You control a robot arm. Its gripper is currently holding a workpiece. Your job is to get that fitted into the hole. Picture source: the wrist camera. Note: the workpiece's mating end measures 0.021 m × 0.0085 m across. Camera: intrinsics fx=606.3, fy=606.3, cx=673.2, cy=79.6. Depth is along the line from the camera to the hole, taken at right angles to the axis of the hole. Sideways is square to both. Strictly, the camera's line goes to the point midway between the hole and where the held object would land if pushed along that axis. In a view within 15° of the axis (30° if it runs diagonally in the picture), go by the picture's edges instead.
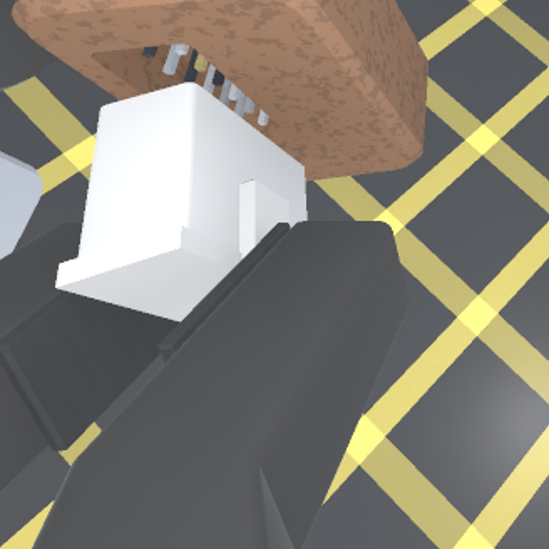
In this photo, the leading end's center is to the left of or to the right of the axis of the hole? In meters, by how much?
Right, 0.002 m

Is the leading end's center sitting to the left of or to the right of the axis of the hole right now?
Right

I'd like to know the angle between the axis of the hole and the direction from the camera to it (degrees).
61°

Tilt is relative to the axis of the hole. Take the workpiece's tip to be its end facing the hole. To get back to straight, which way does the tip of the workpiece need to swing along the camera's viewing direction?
Toward the camera

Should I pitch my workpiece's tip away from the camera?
No.

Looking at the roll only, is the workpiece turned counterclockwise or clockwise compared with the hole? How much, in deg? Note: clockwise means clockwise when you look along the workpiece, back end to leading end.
Counterclockwise, 2°

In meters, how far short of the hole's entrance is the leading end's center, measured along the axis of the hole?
0.003 m

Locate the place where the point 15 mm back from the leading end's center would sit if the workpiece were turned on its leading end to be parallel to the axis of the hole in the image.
[180, 278]

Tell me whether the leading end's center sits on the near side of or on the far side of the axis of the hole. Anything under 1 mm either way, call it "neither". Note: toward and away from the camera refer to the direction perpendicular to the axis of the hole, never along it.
Far side

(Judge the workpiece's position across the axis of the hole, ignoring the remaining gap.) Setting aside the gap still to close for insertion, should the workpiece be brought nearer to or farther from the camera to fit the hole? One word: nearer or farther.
nearer

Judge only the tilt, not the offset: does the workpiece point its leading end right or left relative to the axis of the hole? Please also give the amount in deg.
Left, 9°

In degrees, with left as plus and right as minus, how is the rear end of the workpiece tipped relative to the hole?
-9°

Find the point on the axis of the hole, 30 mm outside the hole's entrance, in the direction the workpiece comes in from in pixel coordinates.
[119, 416]

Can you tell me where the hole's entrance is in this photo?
[207, 104]

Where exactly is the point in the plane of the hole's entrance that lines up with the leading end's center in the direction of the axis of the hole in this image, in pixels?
[223, 116]

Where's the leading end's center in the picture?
[216, 140]

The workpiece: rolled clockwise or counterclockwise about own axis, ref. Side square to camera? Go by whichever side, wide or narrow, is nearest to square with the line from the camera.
Counterclockwise

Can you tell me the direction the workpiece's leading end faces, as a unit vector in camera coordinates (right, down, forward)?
[-0.35, -0.79, 0.50]

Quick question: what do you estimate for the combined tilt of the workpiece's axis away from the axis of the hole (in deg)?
11°
